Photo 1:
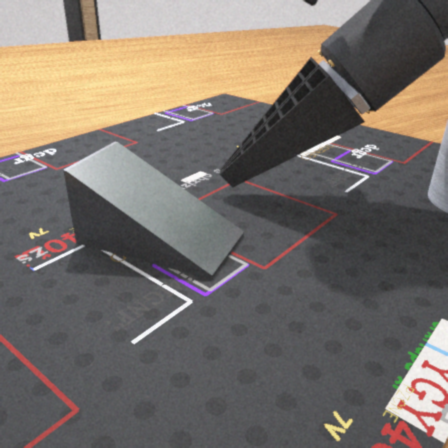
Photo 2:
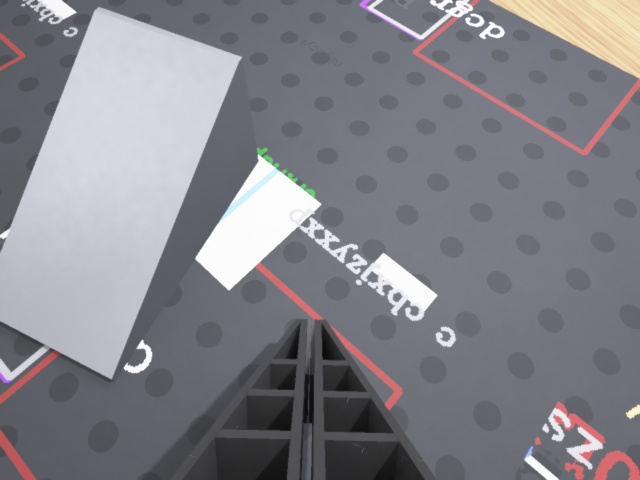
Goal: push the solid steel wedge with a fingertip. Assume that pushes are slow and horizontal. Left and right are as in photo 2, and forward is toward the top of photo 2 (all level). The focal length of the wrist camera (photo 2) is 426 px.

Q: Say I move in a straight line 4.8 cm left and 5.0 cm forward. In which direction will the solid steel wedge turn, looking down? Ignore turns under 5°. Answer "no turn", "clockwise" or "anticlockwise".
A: no turn
